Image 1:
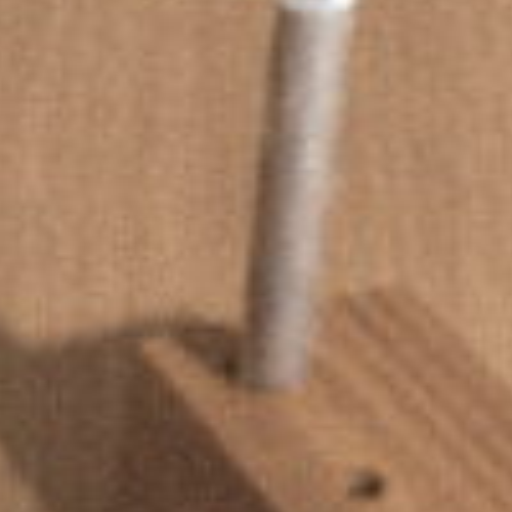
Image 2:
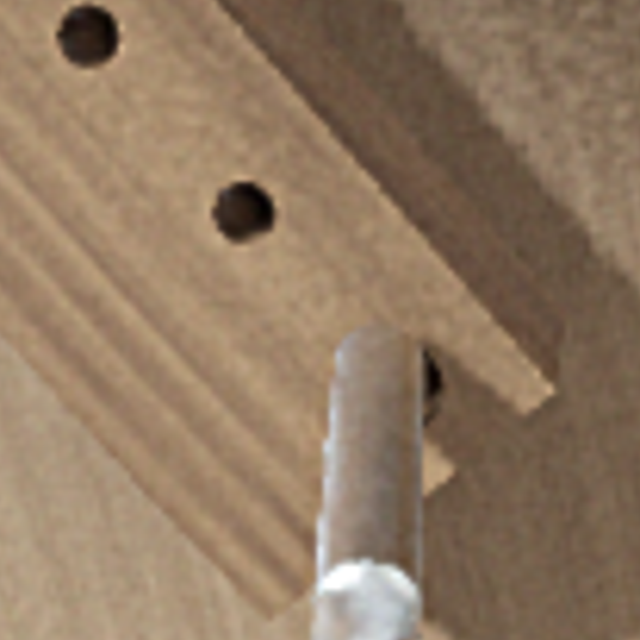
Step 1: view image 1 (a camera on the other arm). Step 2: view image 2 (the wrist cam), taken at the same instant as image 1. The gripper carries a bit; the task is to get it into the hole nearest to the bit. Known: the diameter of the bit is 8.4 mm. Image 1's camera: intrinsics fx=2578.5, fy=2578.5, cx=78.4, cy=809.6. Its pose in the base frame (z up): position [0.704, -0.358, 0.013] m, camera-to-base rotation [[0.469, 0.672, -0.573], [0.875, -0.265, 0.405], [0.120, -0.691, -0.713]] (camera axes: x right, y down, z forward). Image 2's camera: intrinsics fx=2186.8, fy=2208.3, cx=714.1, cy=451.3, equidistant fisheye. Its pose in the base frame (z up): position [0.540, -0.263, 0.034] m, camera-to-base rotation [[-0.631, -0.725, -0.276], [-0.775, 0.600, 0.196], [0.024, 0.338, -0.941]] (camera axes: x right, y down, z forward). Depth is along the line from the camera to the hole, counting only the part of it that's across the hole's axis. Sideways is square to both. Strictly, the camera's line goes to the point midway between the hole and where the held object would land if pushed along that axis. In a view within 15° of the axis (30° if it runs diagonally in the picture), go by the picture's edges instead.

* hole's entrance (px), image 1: [261, 369]
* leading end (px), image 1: [271, 376]
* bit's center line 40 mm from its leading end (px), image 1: [310, 38]
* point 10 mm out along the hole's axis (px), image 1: [276, 298]
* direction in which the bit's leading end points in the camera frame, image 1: [-0.06, 0.80, 0.60]
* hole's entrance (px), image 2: [398, 388]
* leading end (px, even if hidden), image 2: [380, 359]
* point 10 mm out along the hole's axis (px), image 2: [386, 422]
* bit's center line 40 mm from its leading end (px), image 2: [369, 581]
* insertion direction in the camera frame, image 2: [-0.02, -0.34, 0.94]
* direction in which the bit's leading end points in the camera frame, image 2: [-0.11, -0.47, 0.88]
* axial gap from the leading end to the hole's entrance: 1.7 mm
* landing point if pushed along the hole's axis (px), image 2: [382, 354]
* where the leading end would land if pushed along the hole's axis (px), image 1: [269, 388]

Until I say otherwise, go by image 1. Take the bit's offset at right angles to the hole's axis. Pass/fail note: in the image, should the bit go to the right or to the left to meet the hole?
To the left

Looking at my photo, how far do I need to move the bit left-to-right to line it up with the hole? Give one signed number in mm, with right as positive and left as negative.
-1.4 mm

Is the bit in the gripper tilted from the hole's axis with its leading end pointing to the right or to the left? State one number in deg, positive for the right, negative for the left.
+5

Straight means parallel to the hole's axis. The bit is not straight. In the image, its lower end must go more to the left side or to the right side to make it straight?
left

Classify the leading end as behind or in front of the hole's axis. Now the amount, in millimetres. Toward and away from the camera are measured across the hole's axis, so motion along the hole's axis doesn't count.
in front, 3.4 mm

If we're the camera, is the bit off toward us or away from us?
toward us

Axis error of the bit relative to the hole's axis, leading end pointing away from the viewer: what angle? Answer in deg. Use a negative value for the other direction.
-8

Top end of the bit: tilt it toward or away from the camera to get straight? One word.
toward
